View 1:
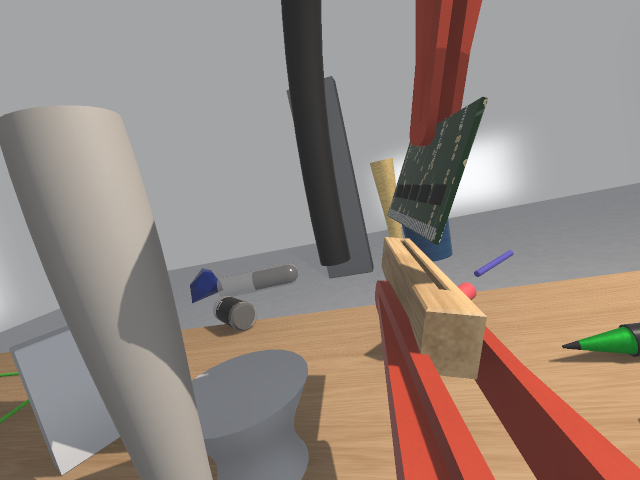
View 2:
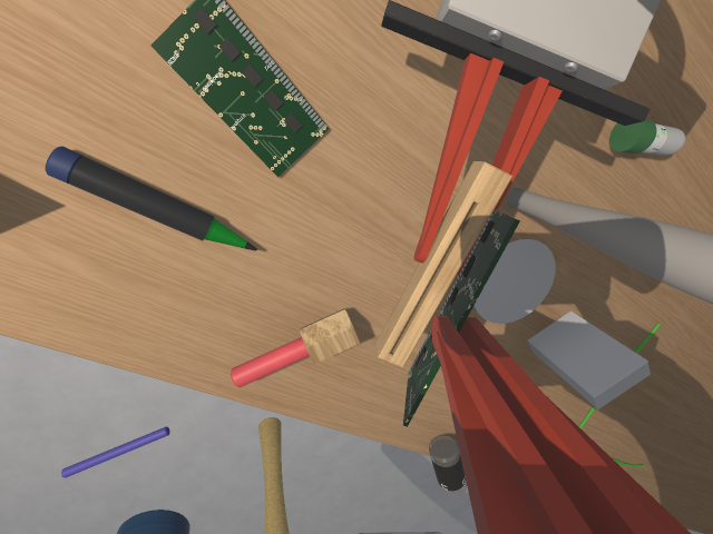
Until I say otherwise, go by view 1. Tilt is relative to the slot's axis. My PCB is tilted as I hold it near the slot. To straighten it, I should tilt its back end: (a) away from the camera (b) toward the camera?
b

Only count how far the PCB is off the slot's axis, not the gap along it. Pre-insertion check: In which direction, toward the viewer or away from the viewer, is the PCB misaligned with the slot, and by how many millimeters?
Toward the viewer, 1.6 mm

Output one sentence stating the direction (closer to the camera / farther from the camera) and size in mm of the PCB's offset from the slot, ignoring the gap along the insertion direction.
The PCB is 1.6 mm closer to the camera.

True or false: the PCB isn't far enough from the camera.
True

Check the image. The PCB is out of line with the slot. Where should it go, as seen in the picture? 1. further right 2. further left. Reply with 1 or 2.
1

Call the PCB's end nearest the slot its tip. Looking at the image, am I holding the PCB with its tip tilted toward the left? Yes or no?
Yes

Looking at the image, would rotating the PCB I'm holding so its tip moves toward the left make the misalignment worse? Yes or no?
Yes
